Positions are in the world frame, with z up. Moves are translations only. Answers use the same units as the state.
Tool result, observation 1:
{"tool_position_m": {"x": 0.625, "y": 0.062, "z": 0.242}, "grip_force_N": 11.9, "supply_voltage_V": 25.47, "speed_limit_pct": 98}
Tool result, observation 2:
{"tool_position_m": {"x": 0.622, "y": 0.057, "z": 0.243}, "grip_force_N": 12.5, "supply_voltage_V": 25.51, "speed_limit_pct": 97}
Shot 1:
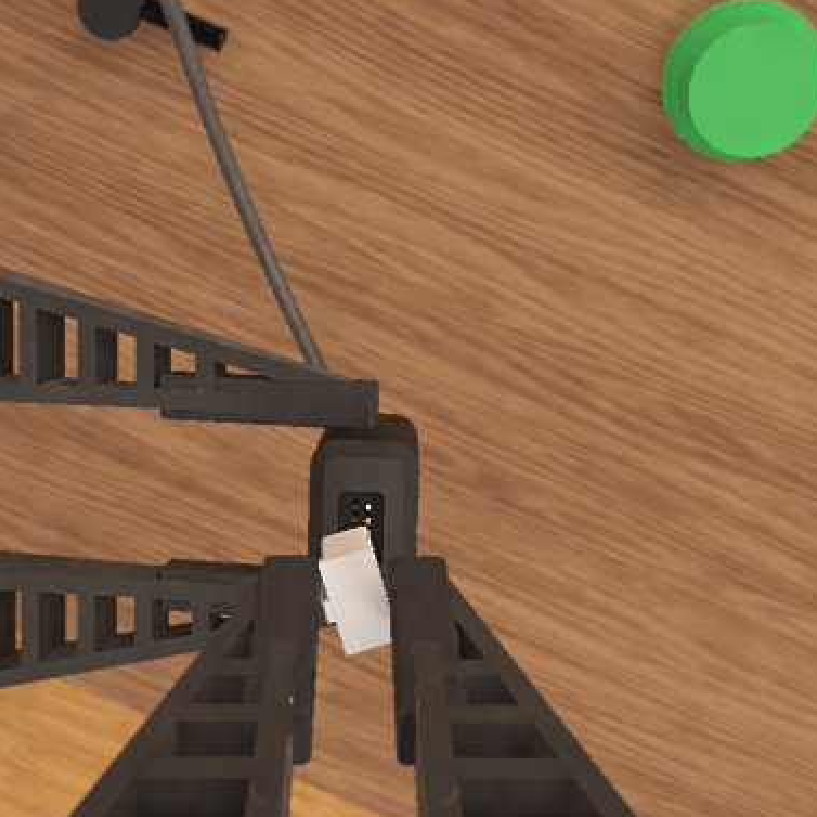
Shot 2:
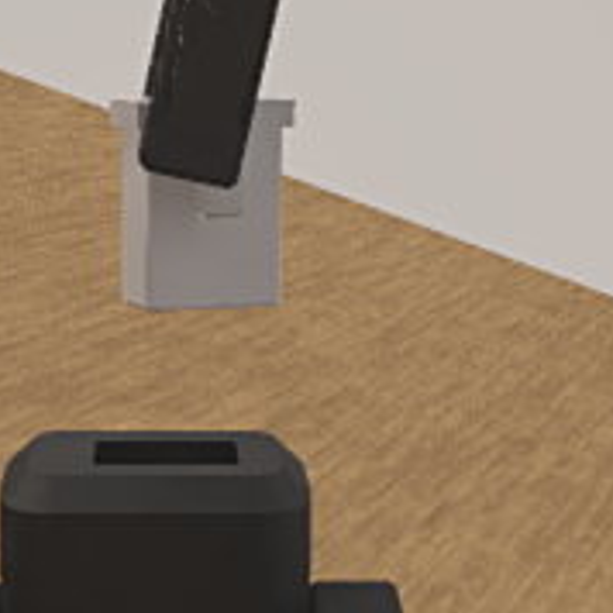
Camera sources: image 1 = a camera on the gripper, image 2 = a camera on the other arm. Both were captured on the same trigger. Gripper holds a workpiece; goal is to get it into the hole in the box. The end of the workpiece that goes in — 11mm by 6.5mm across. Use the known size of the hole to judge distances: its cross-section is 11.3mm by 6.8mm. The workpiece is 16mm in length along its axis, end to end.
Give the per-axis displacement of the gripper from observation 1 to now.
{"x": -0.003, "y": -0.005, "z": 0.001}

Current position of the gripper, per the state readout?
{"x": 0.622, "y": 0.057, "z": 0.243}

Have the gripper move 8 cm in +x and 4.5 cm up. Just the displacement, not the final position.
{"x": 0.080, "y": 0.000, "z": 0.045}
